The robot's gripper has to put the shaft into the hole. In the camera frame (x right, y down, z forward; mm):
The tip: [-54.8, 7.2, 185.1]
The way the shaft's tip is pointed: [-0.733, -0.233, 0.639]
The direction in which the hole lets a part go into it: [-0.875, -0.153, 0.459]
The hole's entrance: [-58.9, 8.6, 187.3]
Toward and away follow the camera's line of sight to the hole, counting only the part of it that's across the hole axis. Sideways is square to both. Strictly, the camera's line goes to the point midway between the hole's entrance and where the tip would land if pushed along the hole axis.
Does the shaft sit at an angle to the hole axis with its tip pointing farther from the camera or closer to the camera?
Farther
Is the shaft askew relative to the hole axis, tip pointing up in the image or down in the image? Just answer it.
Up
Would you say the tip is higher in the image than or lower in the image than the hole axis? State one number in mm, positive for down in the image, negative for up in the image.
-2
